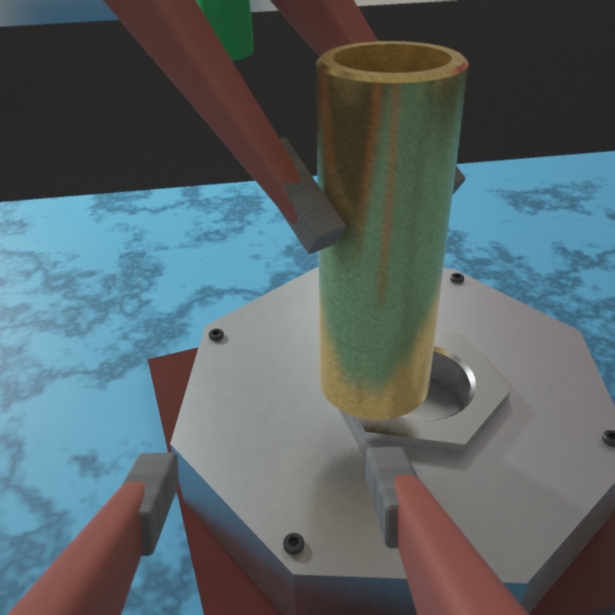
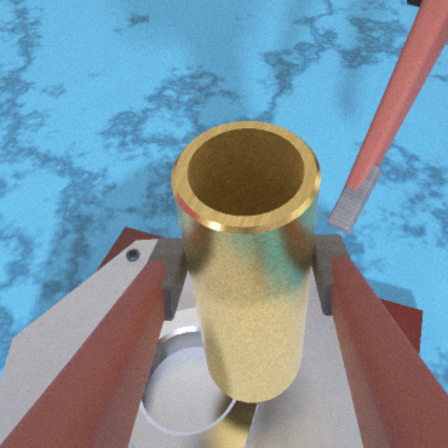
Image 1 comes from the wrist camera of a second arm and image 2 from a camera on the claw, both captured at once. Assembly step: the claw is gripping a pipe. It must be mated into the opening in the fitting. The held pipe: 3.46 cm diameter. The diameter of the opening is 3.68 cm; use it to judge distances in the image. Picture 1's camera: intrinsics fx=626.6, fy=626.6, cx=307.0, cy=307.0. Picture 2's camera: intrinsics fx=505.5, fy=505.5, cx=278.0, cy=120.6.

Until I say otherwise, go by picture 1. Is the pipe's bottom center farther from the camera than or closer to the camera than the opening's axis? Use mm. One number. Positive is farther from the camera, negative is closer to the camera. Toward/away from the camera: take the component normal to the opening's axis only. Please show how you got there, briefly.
Picture 1: bottom at (373, 380), opening at (418, 379)
Picture 2: bottom at (254, 350), opening at (189, 376)
Let g be the gap along the axis, d the offset away from picture 1's camera, and s the offset to the right in picture 1
s ≈ -14.7 mm
In picture 1 it looks -2.3 mm out along the axis: 0.73 g + 0.68 d + 0.03 s = -2.3
In picture 2 it looks 23.9 mm across the axis (right is positive): -0.89 d - 0.45 s = 23.9
Solving: g = 15.5 mm, d = -19.4 mm
=> -19.4
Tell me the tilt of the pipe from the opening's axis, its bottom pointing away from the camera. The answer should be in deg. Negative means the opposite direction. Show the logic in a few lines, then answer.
If it were straight, the pipe would be seen about 46° from end-on
It's seen about 49° from end-on
Its top leans 49 - 46 = 3° farther from the camera, so its bottom points closer to the camera
=> -3
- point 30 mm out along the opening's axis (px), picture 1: (426, 312)
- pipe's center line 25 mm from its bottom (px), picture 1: (377, 317)
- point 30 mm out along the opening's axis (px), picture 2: (182, 338)
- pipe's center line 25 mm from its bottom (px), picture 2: (252, 318)
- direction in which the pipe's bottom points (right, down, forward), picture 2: [-0.01, 0.74, 0.68]
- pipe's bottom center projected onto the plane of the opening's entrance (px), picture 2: (253, 369)
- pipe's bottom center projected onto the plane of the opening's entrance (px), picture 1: (372, 414)
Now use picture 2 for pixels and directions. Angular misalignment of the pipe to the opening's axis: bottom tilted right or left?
right
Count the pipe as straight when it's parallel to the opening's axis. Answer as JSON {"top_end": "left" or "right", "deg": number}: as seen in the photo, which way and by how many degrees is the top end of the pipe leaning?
{"top_end": "left", "deg": 2}
